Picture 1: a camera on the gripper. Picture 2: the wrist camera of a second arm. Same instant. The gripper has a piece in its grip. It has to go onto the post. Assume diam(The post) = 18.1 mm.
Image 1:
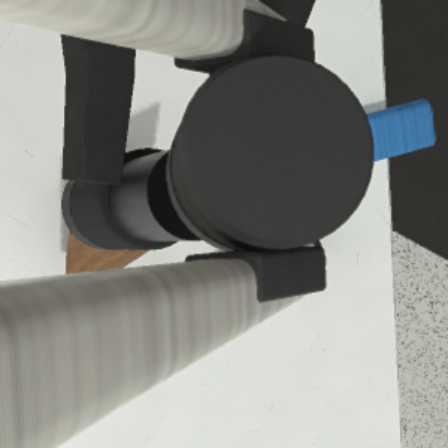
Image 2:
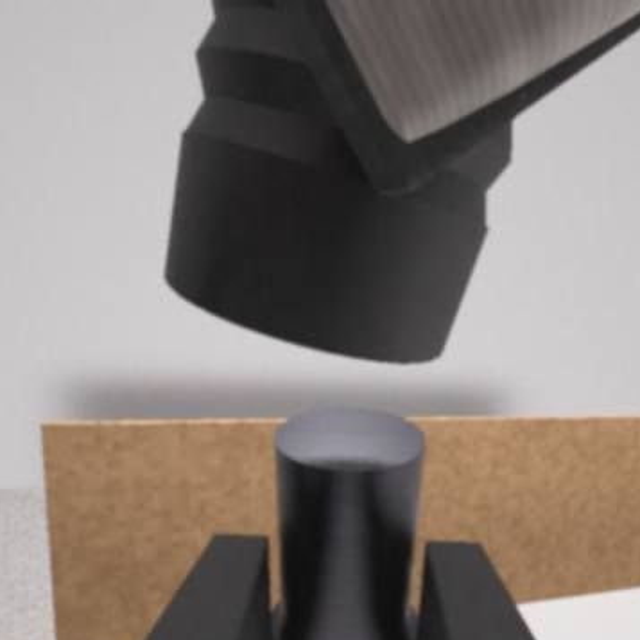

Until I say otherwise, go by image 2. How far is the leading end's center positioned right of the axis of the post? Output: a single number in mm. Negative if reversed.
-5

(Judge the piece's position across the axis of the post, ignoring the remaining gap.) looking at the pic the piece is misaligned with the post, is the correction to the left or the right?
to the right

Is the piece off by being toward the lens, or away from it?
Toward the lens, 3 mm.

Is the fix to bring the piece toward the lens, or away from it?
Away from the lens, 3 mm.

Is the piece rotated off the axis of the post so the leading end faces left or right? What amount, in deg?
left, 14 degrees

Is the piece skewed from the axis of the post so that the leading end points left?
yes
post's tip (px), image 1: (195, 192)
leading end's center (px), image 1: (249, 174)
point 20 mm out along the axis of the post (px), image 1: (233, 187)
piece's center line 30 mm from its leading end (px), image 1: (275, 153)
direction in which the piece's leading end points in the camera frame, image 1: [-0.28, 0.05, 0.96]
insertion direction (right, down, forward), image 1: [-0.51, 0.02, 0.86]
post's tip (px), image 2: (350, 434)
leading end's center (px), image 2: (309, 311)
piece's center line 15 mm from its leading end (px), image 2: (350, 148)
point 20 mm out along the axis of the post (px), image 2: (355, 258)
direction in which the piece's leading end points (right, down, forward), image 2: [-0.27, 0.87, 0.40]
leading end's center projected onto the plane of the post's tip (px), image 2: (310, 444)
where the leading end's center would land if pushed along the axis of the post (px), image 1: (220, 179)
